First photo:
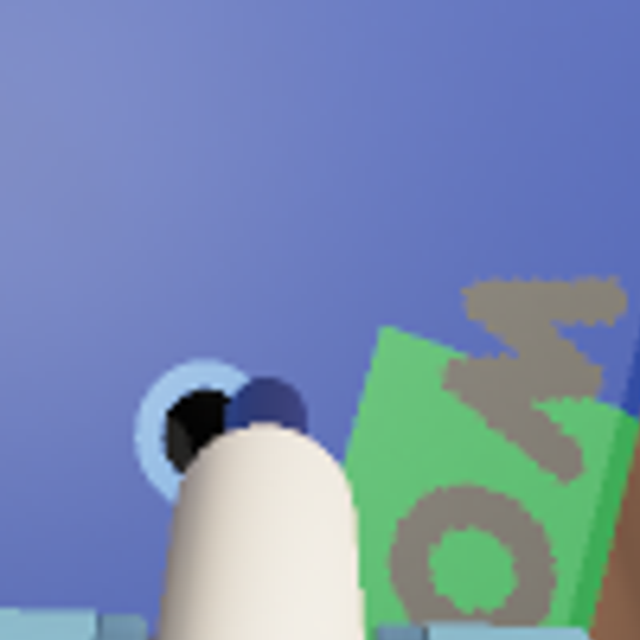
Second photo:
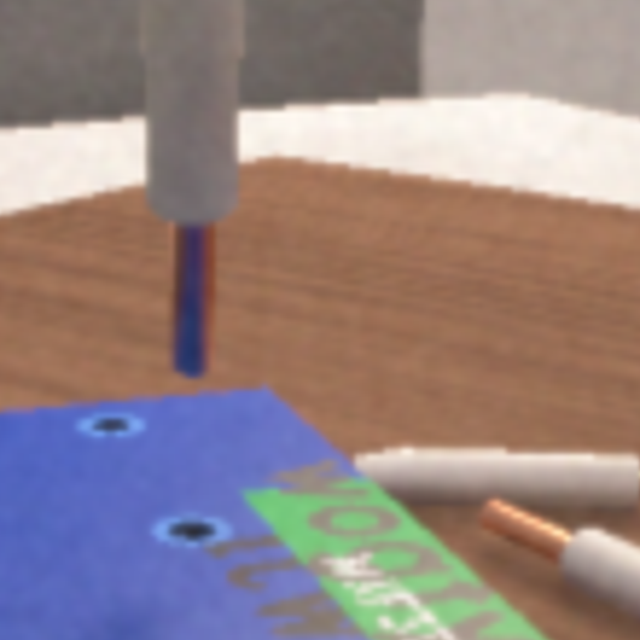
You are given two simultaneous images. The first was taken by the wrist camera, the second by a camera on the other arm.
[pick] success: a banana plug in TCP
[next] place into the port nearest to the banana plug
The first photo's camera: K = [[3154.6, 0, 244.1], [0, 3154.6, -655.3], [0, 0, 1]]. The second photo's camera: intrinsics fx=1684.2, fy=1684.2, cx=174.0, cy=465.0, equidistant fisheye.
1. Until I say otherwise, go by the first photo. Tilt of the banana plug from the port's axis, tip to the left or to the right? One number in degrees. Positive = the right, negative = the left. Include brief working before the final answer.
Tip at (266, 416)
30 mm back along its center line: (261, 604)
If it were straight, that would be at (414, 367)
The difference has a component of 145.0 px to the left
At about 24.82 px/mm, that's 145.0 / 24.82 = 5.8 mm
Its tail end leans asin(5.8 / 30) = 11° that way, so its tip points to the right
Answer: 11
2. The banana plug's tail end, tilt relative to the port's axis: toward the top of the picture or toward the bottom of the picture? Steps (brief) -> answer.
Tip at (266, 416)
30 mm back along its center line: (261, 604)
If it were straight, that would be at (414, 367)
The difference has a component of 236.3 px toward the bottom of the picture
At about 27.0 px/mm, that's 236.3 / 27.0 = 8.8 mm
Its tail end leans asin(8.8 / 30) = 17° that way, so its tip points toward the top of the picture
Answer: Down
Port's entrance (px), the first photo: (205, 435)
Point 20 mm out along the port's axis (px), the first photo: (281, 410)
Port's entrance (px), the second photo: (192, 530)
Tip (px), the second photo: (192, 368)
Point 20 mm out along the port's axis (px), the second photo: (191, 327)
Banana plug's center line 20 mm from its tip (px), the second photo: (192, 180)
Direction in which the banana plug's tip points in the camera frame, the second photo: [0.01, 0.76, 0.65]
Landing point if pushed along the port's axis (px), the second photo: (193, 531)
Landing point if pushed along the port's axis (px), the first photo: (206, 436)
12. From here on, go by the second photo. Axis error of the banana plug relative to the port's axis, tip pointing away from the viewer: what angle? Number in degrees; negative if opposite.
21
